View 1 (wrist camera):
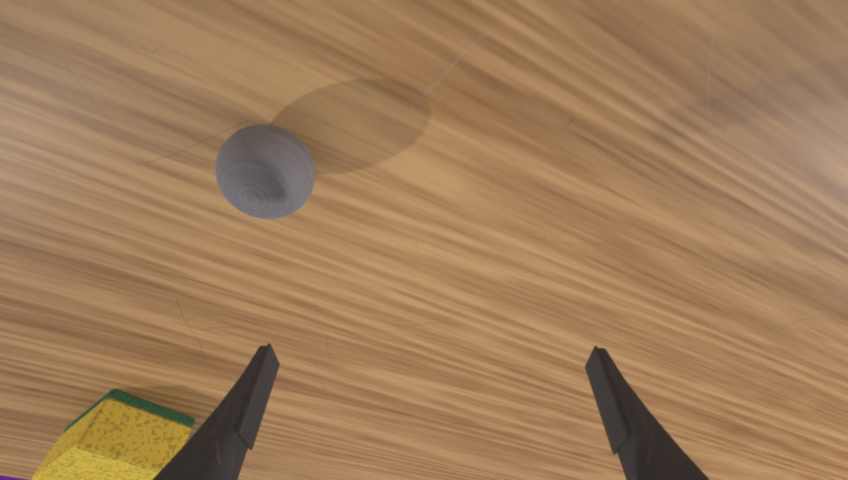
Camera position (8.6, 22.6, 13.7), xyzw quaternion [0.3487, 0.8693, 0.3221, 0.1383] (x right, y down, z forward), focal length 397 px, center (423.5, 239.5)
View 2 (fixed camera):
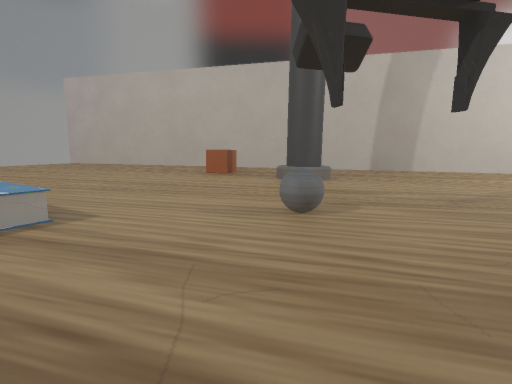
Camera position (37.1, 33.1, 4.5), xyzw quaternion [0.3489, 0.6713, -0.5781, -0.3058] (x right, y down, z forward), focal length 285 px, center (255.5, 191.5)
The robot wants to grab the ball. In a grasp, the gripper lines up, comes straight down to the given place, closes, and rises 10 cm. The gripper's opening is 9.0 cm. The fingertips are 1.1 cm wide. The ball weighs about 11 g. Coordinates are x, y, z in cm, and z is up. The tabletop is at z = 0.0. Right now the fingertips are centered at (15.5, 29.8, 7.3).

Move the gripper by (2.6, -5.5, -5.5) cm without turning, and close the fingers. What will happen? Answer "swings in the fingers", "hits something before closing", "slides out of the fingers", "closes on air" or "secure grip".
secure grip

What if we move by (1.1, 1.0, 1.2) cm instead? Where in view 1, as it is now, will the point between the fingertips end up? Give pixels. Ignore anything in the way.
(426, 421)

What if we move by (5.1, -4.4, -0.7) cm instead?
(212, 339)

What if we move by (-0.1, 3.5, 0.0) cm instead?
(505, 398)

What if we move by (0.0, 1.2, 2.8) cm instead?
(462, 472)

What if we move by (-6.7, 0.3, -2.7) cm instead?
(623, 172)
